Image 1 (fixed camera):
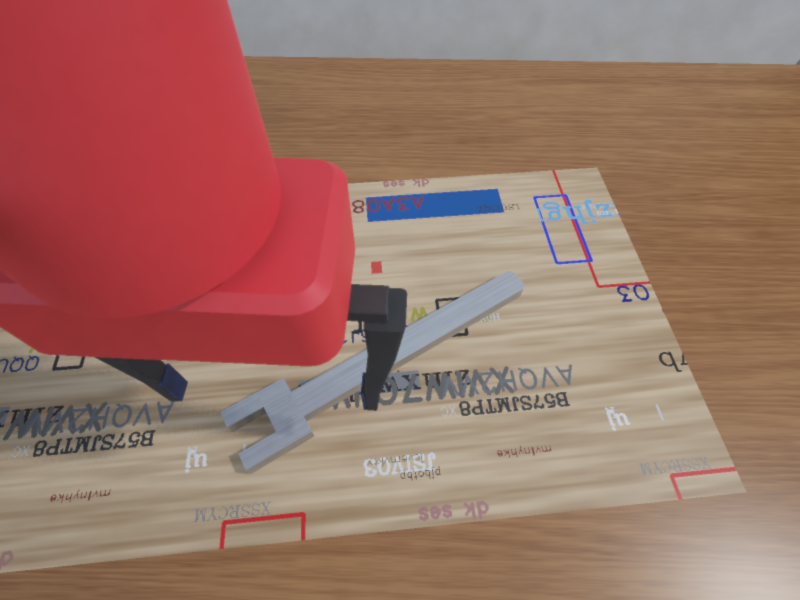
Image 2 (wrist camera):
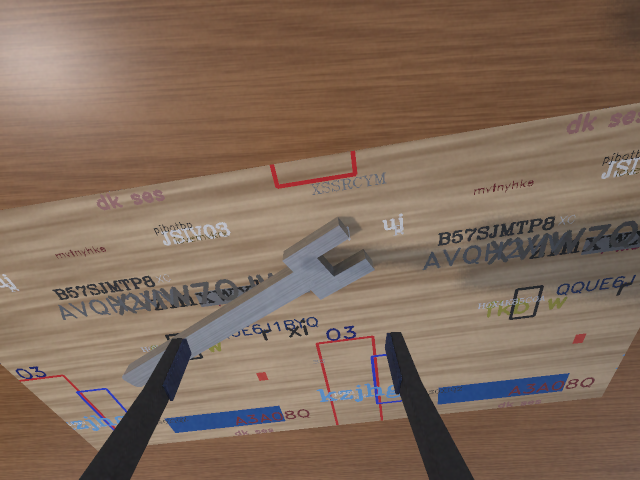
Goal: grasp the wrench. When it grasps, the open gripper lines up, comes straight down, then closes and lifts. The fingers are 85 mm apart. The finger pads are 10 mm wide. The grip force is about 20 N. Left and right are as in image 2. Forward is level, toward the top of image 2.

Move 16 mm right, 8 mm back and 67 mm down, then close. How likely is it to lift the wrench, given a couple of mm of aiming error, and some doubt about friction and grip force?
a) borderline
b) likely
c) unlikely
b

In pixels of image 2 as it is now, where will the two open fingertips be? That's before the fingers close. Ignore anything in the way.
(253, 266) and (388, 262)
